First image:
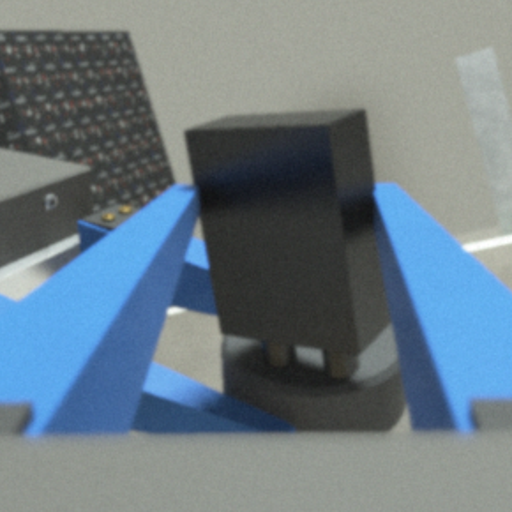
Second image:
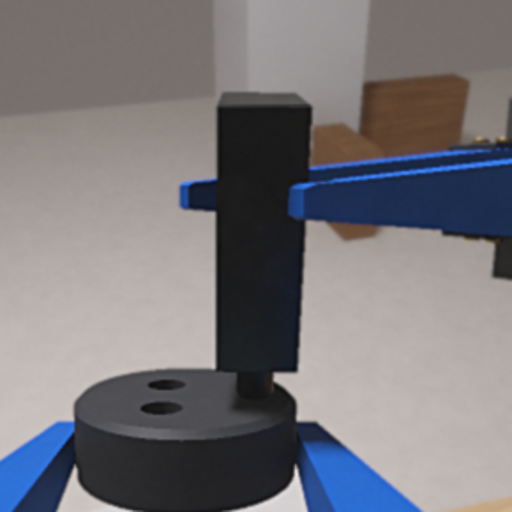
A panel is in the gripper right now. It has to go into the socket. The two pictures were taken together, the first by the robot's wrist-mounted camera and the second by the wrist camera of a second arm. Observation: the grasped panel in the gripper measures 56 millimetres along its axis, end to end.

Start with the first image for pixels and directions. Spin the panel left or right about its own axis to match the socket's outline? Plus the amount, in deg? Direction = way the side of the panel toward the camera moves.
2° right
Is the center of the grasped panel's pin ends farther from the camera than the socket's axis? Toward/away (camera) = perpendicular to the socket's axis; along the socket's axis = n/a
No
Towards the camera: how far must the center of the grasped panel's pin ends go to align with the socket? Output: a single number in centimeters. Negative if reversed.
-2.01
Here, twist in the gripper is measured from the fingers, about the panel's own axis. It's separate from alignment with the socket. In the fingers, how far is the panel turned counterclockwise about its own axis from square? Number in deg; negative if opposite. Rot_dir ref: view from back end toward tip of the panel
-31
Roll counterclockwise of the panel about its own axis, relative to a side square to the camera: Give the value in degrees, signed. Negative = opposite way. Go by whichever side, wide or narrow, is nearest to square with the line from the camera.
-36
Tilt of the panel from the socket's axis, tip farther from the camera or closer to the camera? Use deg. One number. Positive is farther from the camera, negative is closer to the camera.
-4
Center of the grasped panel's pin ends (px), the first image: (311,365)
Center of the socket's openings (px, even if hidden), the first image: (319,327)
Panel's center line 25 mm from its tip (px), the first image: (294,259)
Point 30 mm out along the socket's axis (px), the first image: (319,214)
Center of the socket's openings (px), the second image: (164,395)
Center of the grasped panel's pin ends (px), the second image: (253,376)
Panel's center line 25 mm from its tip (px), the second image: (257,262)
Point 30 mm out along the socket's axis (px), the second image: (161,246)
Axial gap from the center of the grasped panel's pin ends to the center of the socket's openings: 0.19 cm
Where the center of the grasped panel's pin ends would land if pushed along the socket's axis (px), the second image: (253,385)
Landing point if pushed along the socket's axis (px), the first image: (311,373)
